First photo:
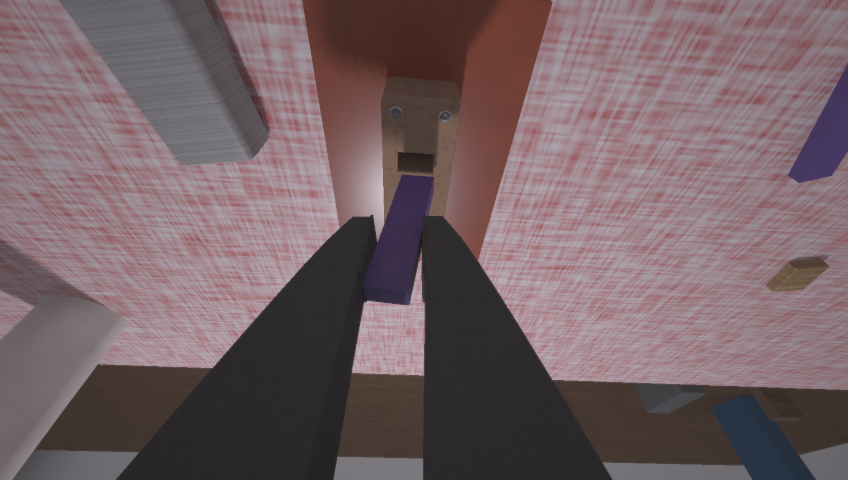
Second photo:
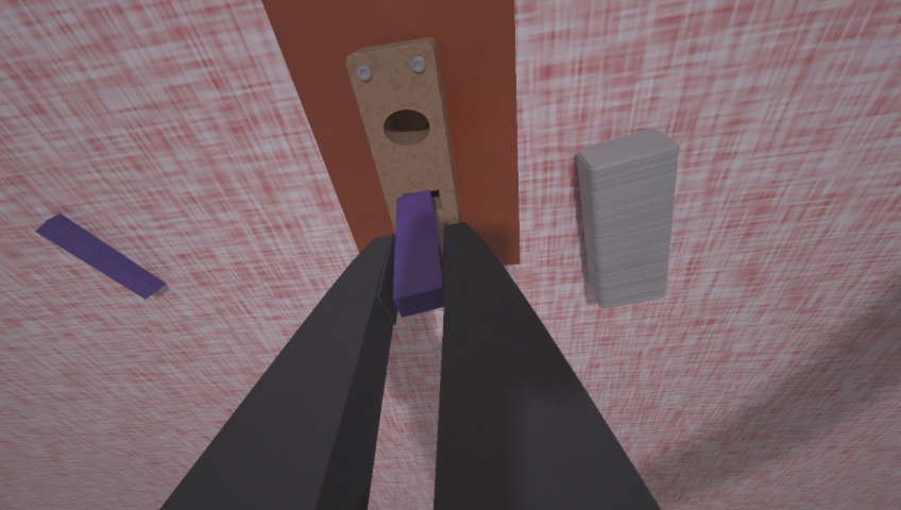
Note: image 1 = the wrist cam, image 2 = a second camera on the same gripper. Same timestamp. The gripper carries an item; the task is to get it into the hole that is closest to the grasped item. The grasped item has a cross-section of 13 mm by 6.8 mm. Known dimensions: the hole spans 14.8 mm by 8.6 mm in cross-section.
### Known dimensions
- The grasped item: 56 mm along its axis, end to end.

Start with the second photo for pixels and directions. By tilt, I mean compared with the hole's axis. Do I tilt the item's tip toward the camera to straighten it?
Yes.
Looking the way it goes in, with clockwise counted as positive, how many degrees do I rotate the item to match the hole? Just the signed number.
+5
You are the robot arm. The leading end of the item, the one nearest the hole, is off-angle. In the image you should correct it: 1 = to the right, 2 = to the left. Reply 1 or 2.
1
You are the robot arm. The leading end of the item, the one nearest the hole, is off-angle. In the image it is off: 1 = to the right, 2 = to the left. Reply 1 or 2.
2
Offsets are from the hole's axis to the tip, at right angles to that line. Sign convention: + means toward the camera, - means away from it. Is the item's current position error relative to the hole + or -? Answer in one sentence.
The error is +.
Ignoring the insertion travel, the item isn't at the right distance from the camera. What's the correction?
Move it farther from the camera.
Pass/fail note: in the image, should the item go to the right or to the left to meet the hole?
To the right
